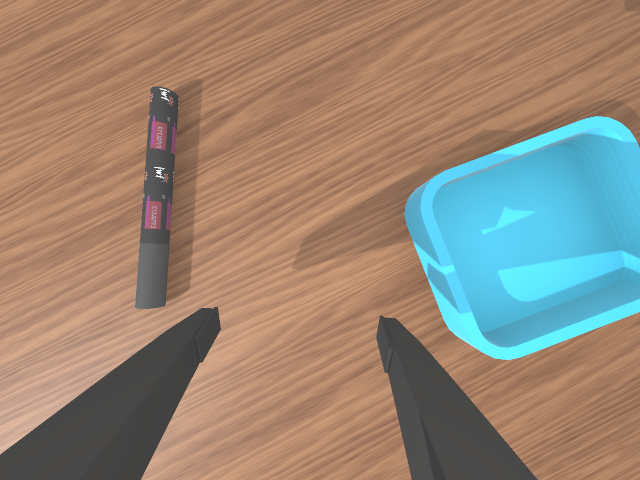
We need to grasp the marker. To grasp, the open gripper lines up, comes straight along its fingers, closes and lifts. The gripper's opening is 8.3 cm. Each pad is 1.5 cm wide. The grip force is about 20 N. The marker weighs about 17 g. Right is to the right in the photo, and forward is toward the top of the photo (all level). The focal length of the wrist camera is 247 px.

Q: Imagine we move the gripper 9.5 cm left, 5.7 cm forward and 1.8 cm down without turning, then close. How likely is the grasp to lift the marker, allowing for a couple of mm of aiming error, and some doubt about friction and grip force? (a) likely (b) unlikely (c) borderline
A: b

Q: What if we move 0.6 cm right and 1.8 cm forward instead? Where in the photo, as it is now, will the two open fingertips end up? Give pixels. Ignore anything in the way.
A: (231, 284) and (388, 292)
